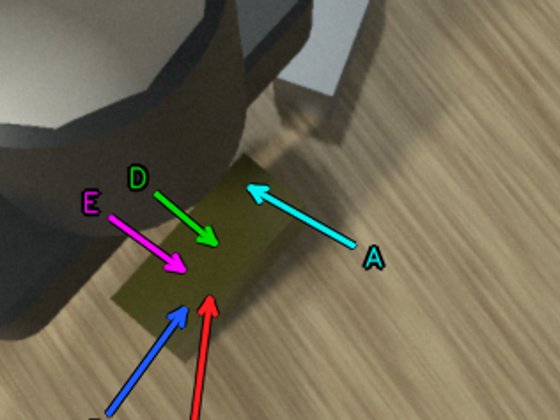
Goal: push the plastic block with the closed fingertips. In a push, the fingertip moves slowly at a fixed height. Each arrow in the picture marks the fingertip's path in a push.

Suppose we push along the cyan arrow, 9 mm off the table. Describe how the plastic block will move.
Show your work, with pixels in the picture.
The push goes from (353, 245) to (250, 188).
In the picture, it goes mostly left.
The center of mass is at (213, 261). Projected to the push's height, it's at (215, 266).
The push's line passes above the center of mass.
Pushing left, above the center of mass, turns it counterclockwise.
Answer: It slides, and turns counterclockwise by about 45° (seen from above).
